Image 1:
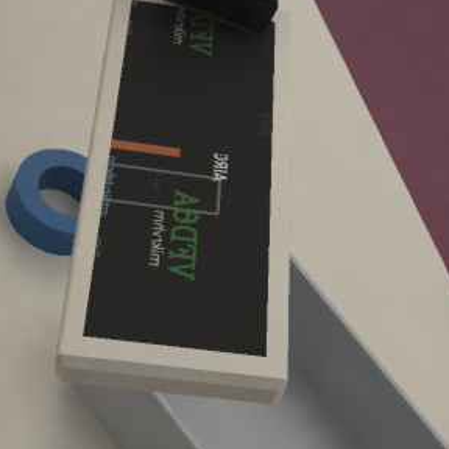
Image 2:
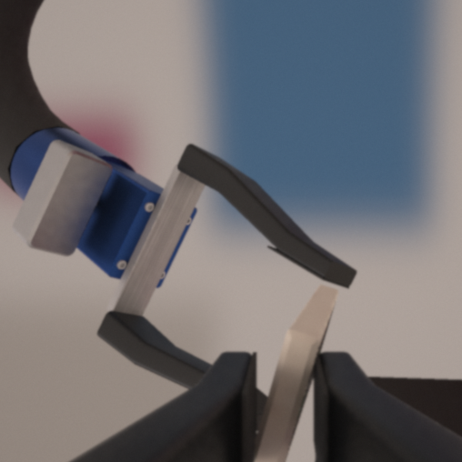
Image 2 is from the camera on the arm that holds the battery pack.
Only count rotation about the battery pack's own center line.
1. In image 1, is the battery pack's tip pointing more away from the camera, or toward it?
toward

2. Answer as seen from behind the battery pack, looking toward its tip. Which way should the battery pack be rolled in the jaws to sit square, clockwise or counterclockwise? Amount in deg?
16 degrees counterclockwise
